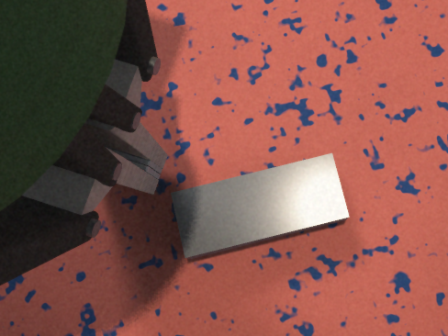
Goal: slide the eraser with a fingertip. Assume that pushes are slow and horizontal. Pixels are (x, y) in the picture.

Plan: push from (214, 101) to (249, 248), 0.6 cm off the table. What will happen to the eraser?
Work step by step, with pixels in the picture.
In the picture, it goes mostly down.
The center of mass is at (260, 206).
The push's line passes left of the center of mass.
Pushing down, left of the center of mass, turns it counterclockwise.
Answer: It slides, and turns counterclockwise by about 40° (seen from above).
